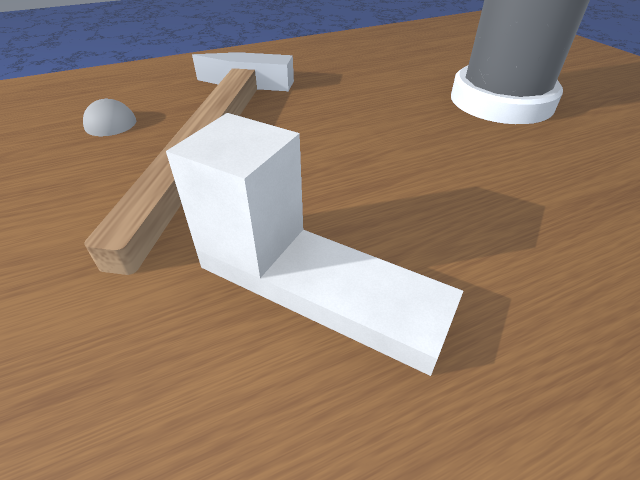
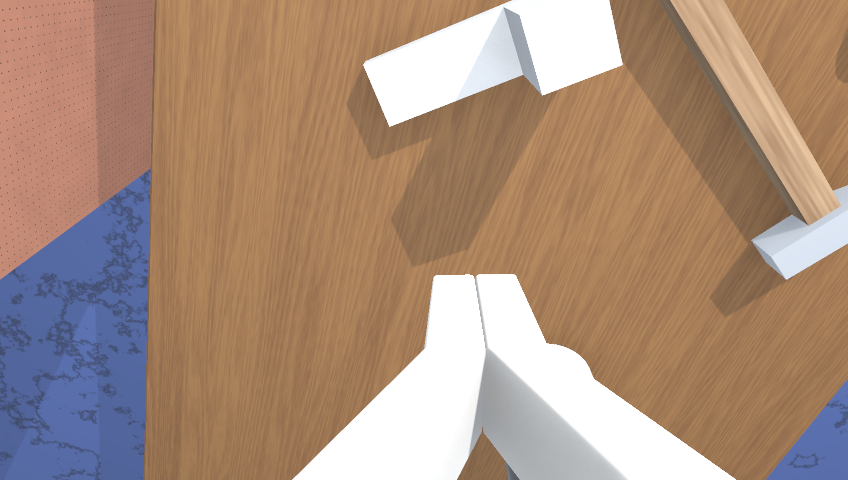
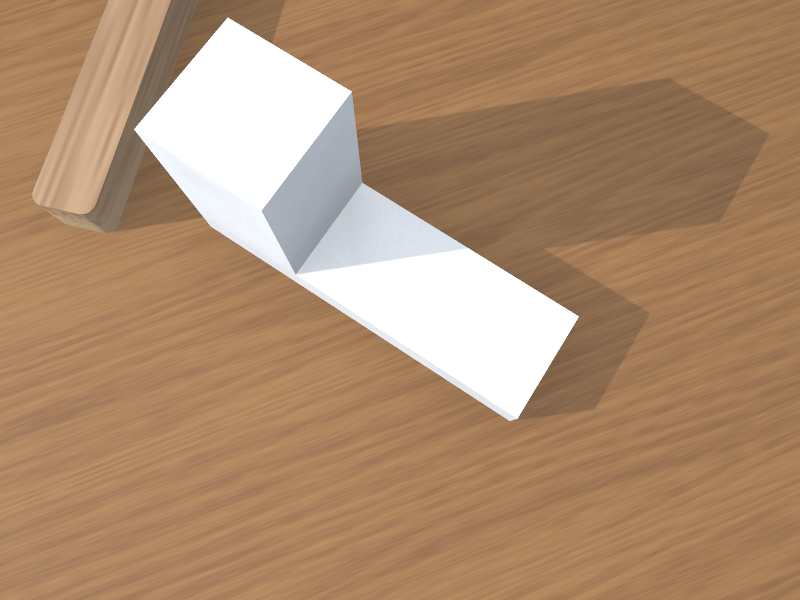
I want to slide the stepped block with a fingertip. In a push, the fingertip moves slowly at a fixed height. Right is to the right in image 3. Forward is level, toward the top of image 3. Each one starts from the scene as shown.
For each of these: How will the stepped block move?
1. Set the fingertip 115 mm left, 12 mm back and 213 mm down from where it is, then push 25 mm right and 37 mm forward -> It slides, and turns clockwise by about 15° (seen from above).
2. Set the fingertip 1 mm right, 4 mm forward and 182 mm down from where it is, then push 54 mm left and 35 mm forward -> It slides, and turns counterclockwise by about 20° (seen from above).
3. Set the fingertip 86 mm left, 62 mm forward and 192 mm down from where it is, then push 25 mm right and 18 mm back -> It slides, and turns clockwise by about 15° (seen from above).
